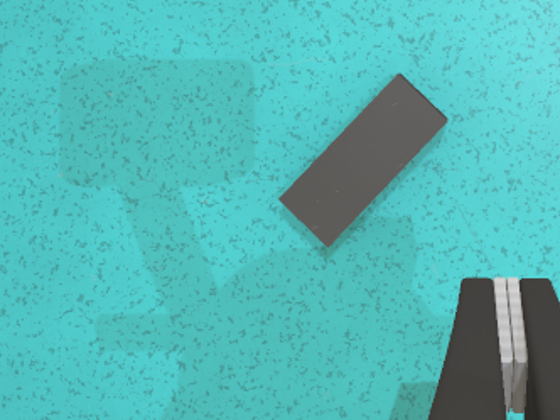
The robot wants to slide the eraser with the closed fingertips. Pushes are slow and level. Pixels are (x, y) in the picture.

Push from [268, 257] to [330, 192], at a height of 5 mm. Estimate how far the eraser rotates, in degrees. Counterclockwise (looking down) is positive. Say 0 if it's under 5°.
0
